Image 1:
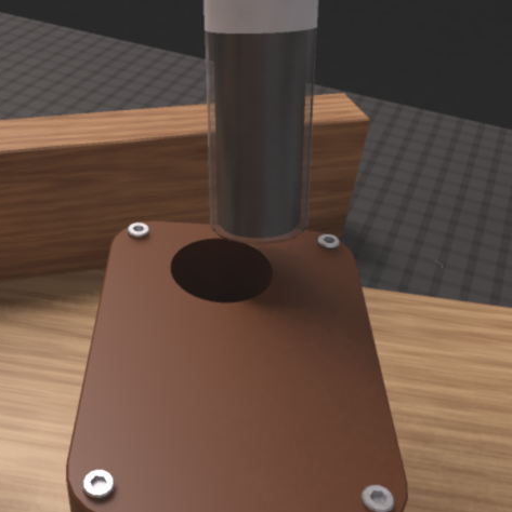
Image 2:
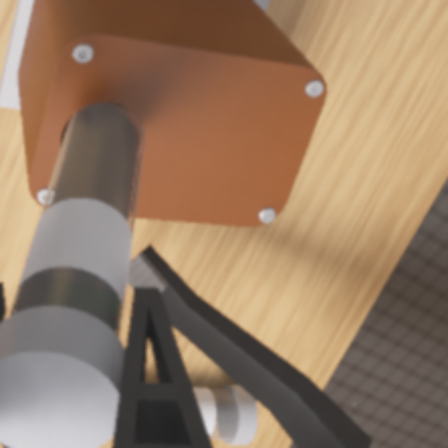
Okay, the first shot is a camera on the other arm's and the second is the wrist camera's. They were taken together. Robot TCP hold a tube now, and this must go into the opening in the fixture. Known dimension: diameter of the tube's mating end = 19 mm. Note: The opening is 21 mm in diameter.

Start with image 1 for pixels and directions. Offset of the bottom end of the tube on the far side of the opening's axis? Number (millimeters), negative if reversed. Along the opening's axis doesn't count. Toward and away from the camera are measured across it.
2.4

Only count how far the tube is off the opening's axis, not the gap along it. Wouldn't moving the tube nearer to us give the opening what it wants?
Yes

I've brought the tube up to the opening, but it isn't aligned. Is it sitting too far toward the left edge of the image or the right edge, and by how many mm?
The right edge, 6.4 mm

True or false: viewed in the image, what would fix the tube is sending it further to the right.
False

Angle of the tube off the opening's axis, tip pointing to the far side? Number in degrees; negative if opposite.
-15

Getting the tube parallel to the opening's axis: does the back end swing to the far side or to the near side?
near side

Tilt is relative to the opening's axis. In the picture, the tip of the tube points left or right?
right

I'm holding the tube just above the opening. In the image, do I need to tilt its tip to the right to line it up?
No
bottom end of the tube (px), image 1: [258, 228]
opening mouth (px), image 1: [221, 268]
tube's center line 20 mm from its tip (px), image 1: [259, 125]
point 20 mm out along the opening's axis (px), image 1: [230, 183]
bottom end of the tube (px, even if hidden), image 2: [106, 134]
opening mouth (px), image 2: [101, 138]
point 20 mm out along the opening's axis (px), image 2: [114, 184]
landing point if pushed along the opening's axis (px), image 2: [101, 115]
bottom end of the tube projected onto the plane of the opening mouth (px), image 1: [253, 265]

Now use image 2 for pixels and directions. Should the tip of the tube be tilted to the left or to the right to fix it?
The tip should be tilted to the left.
